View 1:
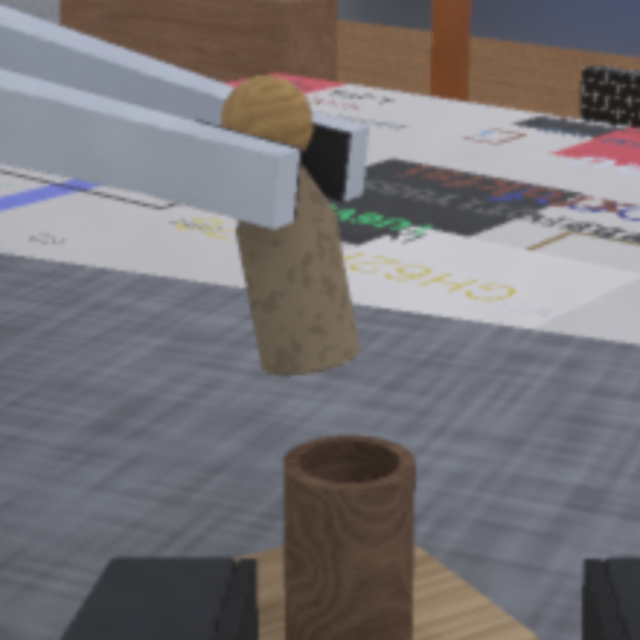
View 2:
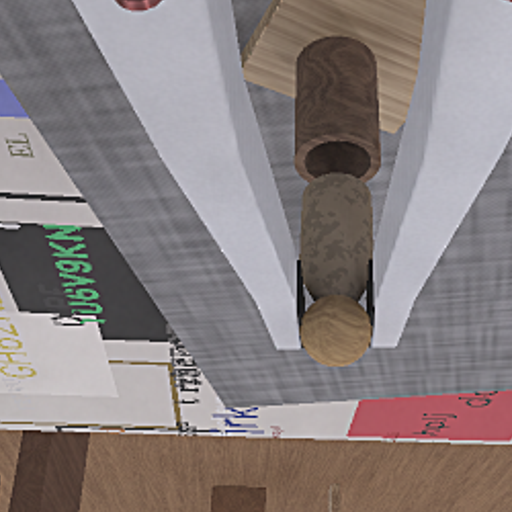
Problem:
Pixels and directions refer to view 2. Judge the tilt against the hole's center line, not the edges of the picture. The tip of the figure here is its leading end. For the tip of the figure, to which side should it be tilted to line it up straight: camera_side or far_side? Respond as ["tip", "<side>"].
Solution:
["tip", "camera_side"]
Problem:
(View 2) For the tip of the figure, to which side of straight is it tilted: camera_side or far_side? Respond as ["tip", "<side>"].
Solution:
["tip", "far_side"]
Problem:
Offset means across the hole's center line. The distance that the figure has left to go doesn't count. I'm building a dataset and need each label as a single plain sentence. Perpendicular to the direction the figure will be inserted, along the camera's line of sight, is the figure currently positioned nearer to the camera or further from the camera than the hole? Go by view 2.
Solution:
It is positioned nearer to the camera.
